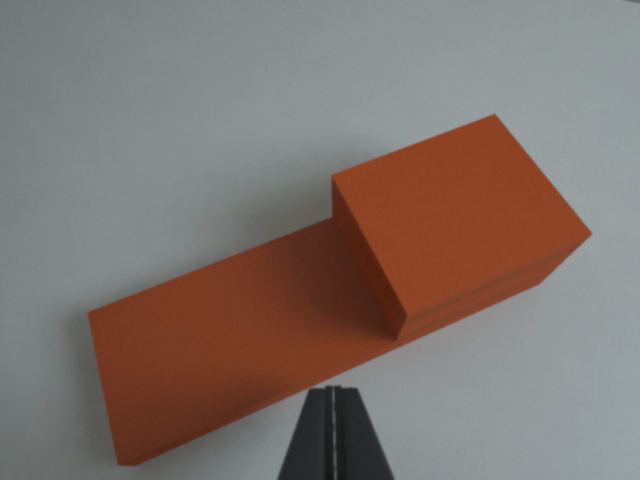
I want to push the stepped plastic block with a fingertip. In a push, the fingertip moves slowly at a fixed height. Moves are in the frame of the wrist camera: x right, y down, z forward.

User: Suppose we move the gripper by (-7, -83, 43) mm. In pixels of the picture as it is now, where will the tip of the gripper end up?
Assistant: (310, 126)

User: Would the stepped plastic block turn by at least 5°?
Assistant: No.

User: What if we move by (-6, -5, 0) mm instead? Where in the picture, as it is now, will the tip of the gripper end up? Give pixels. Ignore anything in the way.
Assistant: (312, 382)

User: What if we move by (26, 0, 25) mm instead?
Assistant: (412, 372)

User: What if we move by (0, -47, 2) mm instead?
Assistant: (333, 222)

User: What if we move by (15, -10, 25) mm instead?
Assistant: (377, 342)

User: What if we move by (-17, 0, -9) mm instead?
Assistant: (264, 412)
